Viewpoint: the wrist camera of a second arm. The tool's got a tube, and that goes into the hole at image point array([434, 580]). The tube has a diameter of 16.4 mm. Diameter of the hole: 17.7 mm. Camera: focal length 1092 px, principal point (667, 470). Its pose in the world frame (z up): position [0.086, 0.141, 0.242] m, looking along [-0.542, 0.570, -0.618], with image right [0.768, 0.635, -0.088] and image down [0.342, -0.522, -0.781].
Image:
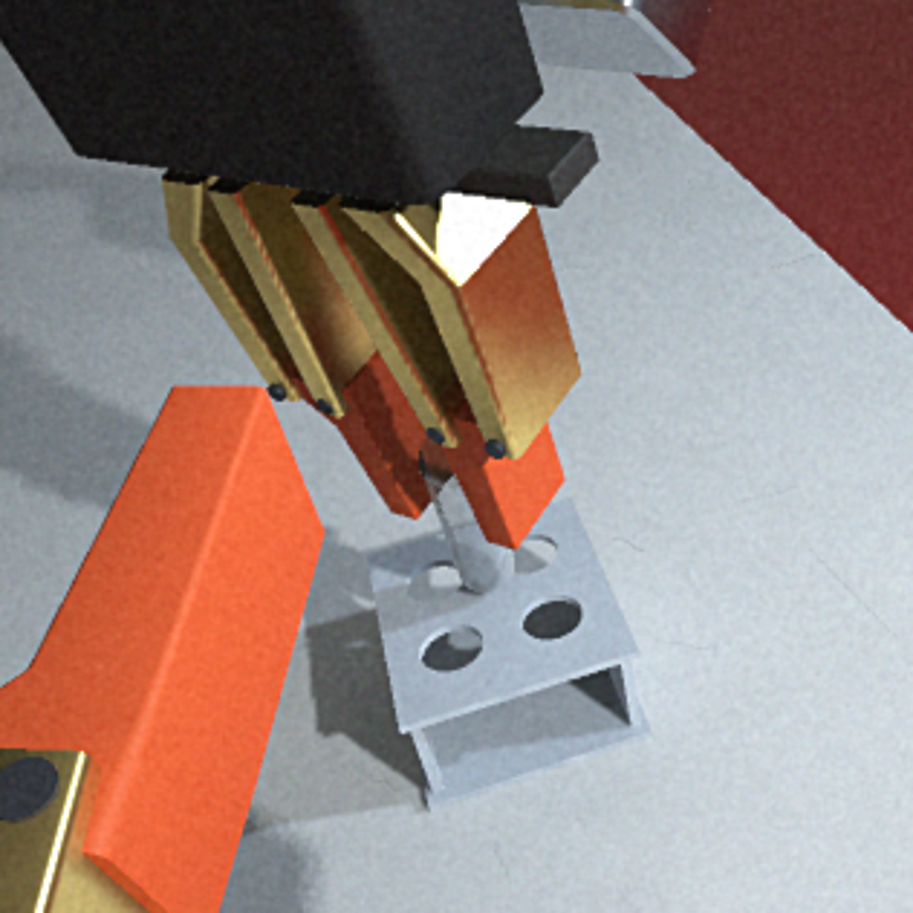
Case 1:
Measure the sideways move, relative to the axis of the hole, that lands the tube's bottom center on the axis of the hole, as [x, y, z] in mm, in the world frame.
[-15.1, -9.0, 0.0]
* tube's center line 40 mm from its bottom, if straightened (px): (458, 460)
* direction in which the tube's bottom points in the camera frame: [-0.05, 0.41, 0.91]
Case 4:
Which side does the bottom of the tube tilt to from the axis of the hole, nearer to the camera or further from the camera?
further
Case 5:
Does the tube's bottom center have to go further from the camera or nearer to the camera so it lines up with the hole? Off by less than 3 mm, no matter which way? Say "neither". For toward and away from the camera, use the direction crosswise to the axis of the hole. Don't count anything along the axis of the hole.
further
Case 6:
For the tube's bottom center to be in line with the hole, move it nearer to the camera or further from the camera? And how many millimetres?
further, 8.2 mm
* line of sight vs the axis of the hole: 49°
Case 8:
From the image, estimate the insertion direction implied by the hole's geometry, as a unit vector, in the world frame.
[0.00, 0.00, -1.00]
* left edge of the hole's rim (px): (405, 589)
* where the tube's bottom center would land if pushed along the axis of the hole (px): (490, 583)
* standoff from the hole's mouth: 6.5 mm
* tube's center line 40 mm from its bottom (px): (471, 516)
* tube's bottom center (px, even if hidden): (486, 567)
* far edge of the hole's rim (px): (429, 562)
